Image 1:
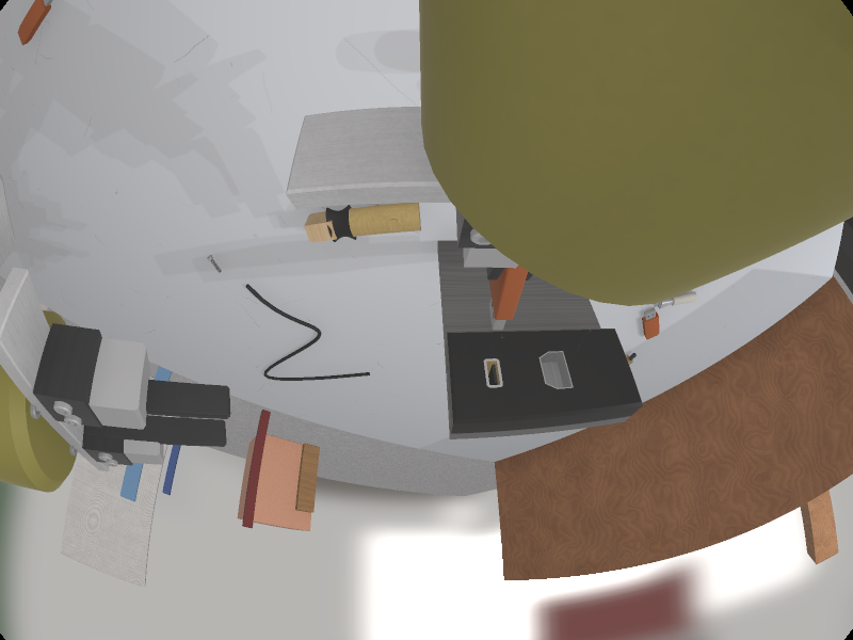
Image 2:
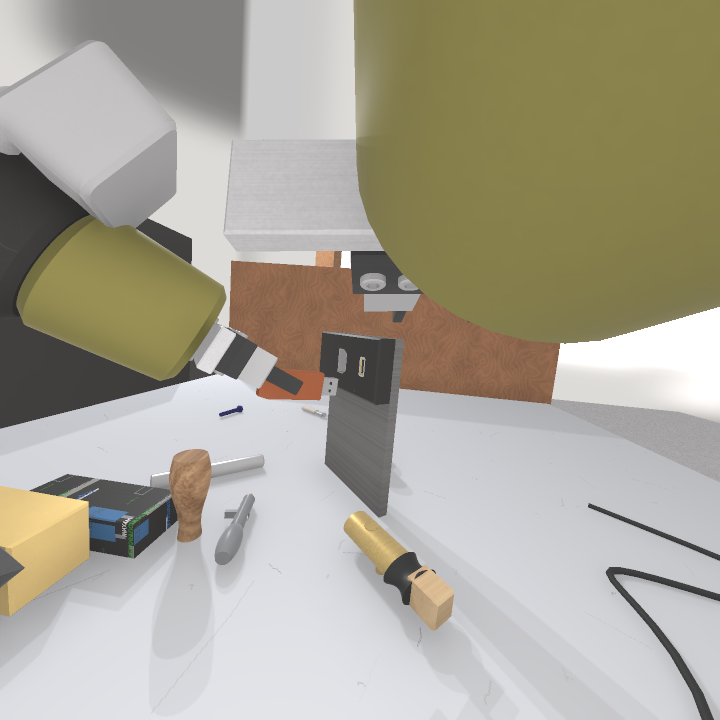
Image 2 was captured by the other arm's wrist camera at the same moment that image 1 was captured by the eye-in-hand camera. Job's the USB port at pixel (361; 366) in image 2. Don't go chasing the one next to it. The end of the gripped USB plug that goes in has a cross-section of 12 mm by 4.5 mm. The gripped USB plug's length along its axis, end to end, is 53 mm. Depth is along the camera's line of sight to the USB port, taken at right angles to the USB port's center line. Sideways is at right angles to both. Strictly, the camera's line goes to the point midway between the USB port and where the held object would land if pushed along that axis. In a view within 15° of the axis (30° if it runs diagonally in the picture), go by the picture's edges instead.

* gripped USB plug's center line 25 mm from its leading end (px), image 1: (506, 278)
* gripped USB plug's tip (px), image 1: (496, 317)
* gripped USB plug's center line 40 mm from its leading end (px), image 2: (280, 383)
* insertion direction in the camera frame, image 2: [0.84, 0.01, 0.55]
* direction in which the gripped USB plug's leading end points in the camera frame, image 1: [0.03, 0.55, 0.84]
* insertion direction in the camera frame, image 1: [0.00, 0.62, 0.78]
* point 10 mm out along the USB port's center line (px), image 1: (497, 360)
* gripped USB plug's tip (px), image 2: (335, 386)
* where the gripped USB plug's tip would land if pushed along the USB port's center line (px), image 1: (488, 346)

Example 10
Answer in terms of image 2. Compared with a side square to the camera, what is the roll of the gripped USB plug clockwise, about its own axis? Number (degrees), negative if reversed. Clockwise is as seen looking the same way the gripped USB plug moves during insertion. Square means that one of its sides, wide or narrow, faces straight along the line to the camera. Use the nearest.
+12

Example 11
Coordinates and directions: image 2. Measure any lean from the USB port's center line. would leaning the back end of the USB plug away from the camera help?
yes

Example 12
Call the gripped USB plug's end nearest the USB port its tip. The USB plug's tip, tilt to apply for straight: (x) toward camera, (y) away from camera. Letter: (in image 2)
x
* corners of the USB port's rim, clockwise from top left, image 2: (360, 358), (364, 359), (363, 375), (359, 374)
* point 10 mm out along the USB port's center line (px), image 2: (350, 366)
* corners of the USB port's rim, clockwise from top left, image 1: (486, 361), (496, 360), (500, 384), (489, 385)

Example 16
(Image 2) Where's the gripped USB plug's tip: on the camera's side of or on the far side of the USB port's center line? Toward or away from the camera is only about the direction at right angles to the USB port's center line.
far side

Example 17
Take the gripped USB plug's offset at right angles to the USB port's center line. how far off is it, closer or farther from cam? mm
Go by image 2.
farther, 2 mm
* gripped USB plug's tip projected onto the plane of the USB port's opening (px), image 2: (360, 385)
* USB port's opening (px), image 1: (493, 372)
